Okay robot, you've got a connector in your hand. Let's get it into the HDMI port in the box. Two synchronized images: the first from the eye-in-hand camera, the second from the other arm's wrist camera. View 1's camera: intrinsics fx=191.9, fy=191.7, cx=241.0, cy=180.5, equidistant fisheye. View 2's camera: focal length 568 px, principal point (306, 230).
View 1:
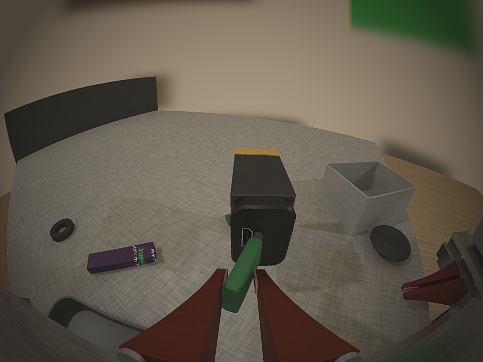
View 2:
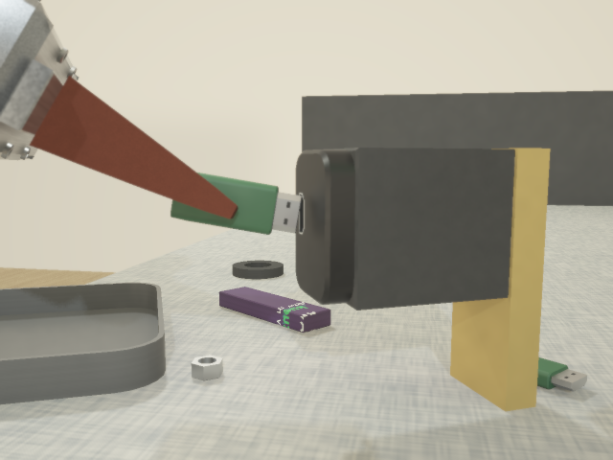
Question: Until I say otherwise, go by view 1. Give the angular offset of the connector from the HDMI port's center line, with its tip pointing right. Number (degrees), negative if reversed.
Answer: 17.6
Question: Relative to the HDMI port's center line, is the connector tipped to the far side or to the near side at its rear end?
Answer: near side
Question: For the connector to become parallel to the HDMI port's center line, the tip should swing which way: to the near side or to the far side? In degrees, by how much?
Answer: near side, 11.8°
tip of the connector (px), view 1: (258, 241)
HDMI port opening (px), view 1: (247, 237)
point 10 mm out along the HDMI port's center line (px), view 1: (247, 250)
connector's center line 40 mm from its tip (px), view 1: (235, 291)
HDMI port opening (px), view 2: (301, 213)
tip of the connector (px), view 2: (298, 214)
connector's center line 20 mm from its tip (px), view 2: (245, 205)
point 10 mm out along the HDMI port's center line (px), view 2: (276, 214)
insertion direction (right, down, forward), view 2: [0.95, -0.04, 0.30]
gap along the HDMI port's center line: 3 mm
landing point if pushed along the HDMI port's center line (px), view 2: (307, 214)
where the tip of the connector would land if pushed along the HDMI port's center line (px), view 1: (258, 237)
